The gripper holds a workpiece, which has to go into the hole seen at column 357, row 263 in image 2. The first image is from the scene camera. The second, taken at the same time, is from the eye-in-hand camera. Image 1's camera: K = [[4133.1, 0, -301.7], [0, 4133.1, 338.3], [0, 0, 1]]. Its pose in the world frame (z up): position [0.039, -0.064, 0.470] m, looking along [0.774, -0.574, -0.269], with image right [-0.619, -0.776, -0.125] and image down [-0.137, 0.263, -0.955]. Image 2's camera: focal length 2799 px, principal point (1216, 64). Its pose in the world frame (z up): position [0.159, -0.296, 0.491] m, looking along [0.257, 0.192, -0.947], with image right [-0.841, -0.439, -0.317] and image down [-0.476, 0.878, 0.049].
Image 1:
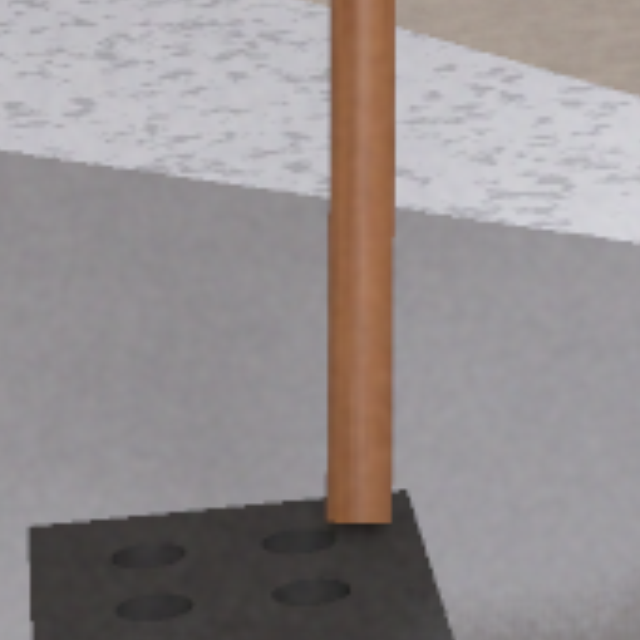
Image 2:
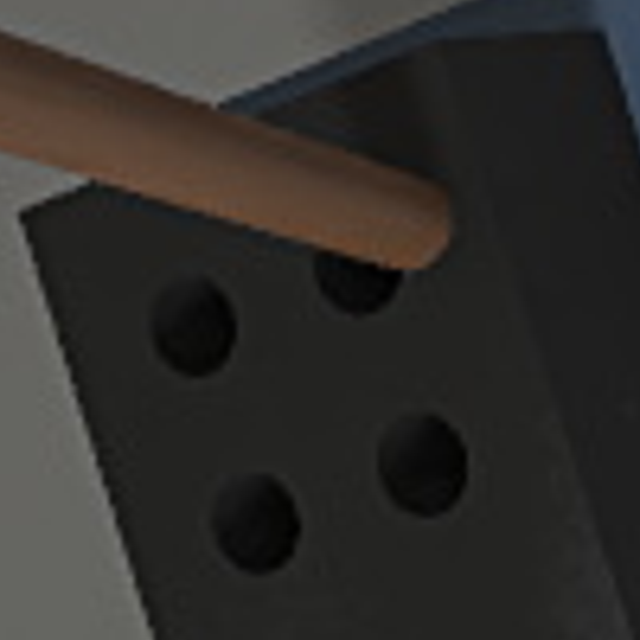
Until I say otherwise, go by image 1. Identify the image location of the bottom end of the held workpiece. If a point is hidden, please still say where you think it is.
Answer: (359, 521)

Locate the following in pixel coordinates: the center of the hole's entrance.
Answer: (299, 541)

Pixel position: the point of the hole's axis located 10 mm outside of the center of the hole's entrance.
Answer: (286, 395)

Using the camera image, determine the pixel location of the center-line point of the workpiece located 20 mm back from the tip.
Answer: (361, 214)

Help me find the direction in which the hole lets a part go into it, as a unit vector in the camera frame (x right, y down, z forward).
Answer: [0.12, 0.96, 0.27]

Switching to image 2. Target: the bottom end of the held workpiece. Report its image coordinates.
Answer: (411, 224)

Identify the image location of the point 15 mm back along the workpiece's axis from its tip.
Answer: (206, 158)

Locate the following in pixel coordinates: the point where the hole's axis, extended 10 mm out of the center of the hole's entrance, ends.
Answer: (216, 289)

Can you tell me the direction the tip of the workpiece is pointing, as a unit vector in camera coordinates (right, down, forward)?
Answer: [0.29, 0.24, 0.93]

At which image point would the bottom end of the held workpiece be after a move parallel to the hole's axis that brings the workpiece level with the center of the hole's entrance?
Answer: (421, 223)

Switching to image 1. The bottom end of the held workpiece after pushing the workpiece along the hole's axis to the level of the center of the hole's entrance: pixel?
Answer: (360, 532)

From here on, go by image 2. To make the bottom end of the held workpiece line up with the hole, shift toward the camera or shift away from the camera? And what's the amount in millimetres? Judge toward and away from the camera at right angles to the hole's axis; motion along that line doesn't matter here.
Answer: 4 mm away

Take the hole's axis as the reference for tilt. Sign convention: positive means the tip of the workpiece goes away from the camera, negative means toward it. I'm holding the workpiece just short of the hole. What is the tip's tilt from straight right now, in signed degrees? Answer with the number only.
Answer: 3.9

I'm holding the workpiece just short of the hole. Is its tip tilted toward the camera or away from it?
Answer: Away from the camera.

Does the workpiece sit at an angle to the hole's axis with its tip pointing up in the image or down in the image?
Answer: Down
